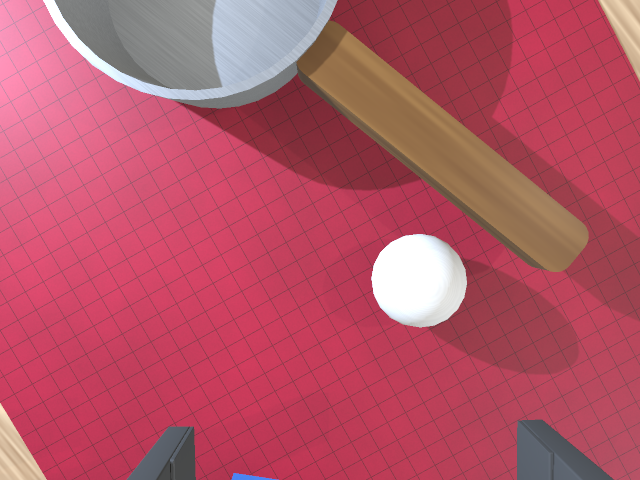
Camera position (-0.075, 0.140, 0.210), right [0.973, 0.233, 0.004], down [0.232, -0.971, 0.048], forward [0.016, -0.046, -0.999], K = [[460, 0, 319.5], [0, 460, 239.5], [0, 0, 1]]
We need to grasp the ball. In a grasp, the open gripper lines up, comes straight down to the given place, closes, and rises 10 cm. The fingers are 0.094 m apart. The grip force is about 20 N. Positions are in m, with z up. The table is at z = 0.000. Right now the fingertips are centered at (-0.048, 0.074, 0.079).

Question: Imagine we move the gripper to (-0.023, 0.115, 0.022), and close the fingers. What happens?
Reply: It's held firmly, and lifts cleanly.

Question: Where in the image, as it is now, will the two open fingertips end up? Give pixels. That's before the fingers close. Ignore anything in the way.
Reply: (311, 307) and (539, 303)

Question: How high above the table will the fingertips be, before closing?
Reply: 0.022 m
